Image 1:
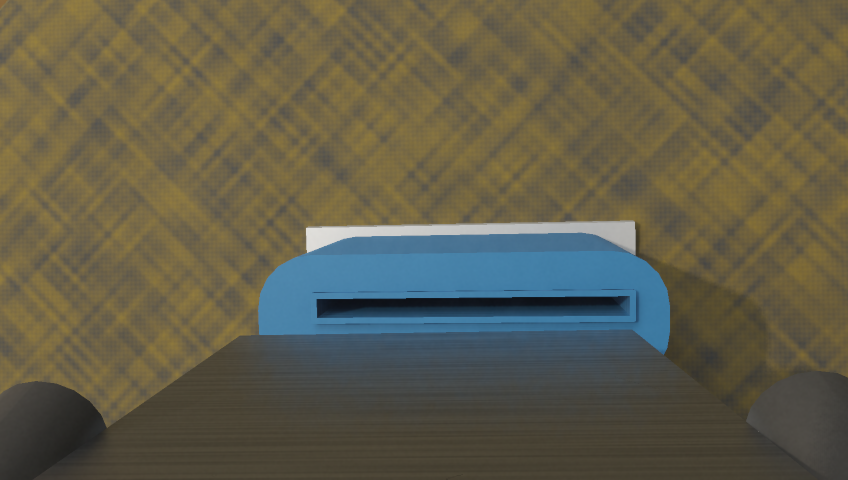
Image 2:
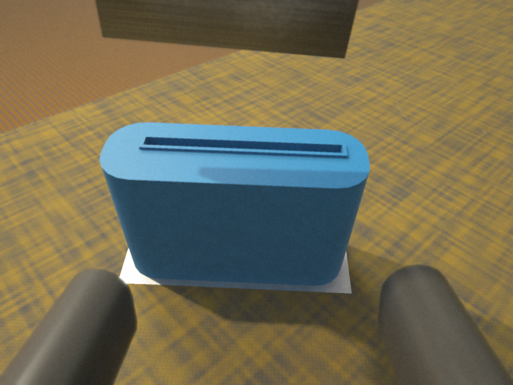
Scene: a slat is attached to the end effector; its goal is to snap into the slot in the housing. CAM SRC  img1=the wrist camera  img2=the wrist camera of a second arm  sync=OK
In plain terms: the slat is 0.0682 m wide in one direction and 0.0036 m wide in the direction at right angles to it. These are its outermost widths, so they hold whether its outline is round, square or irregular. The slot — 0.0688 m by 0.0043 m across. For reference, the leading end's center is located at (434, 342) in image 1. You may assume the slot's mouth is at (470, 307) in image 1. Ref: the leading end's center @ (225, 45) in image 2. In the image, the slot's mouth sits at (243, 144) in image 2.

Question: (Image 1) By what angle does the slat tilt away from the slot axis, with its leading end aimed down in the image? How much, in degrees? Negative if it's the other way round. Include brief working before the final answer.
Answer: Leading end at (434, 342)
50 mm back along its center line: (422, 433)
If it were straight, that would be at (398, 436)
The difference has a component of 3.5 px up in the image
At about 8.86 px/mm, that's 3.5 / 8.86 = 0.4 mm
Its tail end leans asin(0.4 / 50) = 0° that way
So: 0
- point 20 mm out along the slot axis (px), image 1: (467, 323)
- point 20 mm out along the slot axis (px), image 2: (243, 95)
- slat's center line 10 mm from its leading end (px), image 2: (225, 10)
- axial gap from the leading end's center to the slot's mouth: 36.4 mm
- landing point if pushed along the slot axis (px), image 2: (228, 144)
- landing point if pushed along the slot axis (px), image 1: (447, 308)
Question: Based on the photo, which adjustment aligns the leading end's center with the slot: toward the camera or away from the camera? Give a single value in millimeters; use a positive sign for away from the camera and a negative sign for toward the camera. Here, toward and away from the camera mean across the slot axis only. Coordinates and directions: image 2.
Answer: -0.2
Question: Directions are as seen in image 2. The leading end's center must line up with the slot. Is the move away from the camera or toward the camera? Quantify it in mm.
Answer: 0.2 mm toward
